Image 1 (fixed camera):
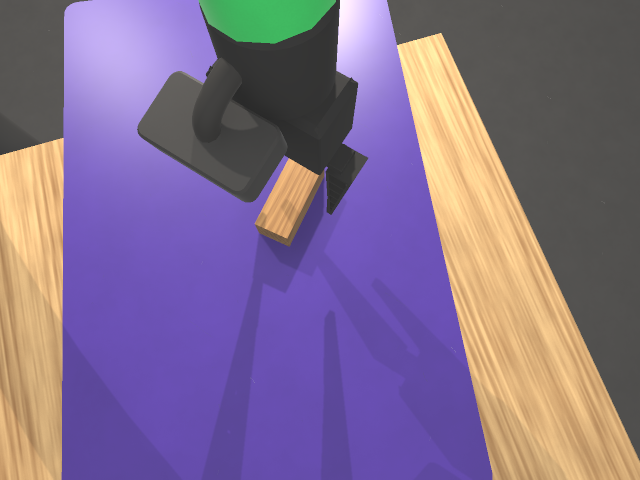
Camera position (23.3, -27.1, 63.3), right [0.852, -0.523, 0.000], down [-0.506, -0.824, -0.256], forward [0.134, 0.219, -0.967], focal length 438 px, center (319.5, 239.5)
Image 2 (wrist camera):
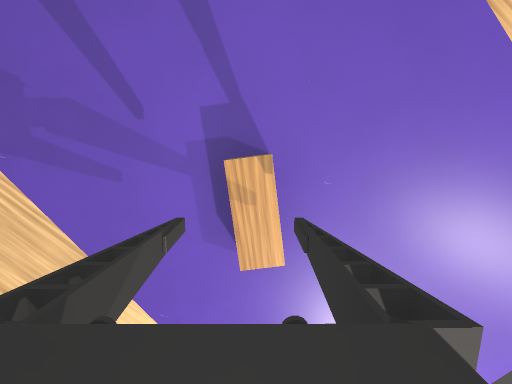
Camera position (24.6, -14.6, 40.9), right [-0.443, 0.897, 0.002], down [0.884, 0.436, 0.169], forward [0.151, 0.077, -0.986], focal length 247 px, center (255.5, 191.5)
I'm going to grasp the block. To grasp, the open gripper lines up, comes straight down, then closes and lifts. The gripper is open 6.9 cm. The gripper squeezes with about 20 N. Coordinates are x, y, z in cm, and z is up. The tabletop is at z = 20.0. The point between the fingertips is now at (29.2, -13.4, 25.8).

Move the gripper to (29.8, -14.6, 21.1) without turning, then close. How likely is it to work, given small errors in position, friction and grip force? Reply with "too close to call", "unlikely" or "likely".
unlikely
